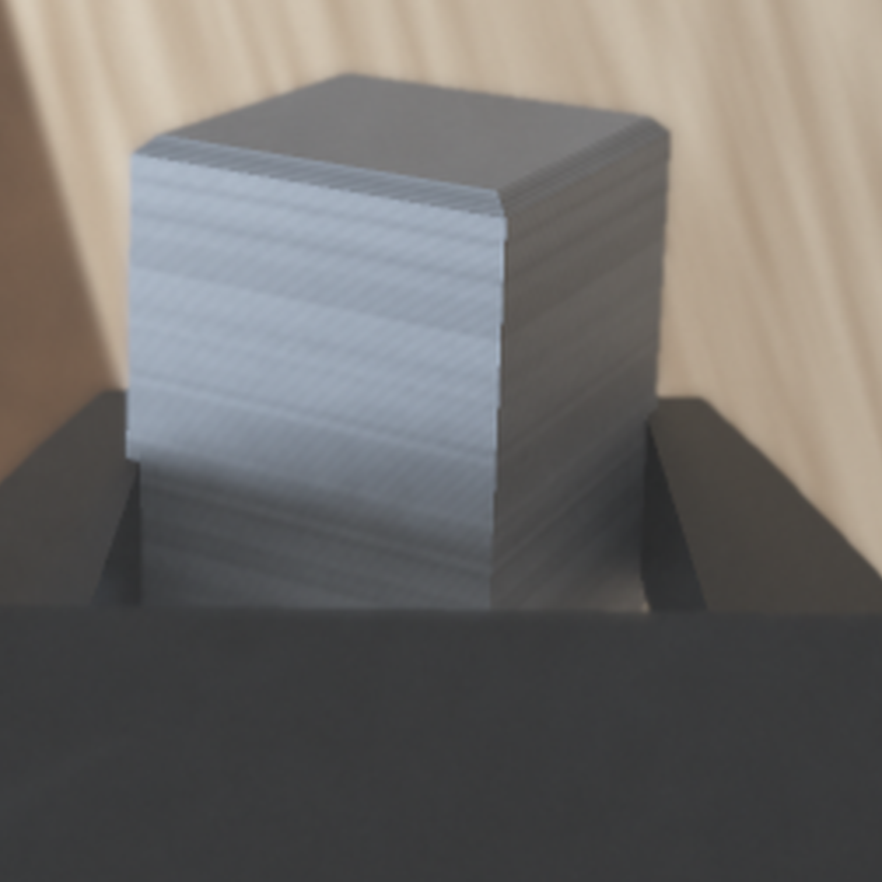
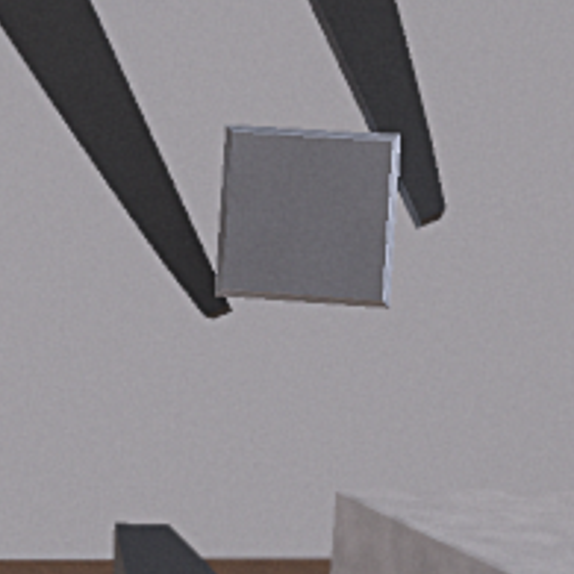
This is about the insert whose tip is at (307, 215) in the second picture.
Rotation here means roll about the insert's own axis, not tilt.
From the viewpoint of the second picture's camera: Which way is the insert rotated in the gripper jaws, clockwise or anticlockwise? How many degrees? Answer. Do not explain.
Clockwise, 28.2°
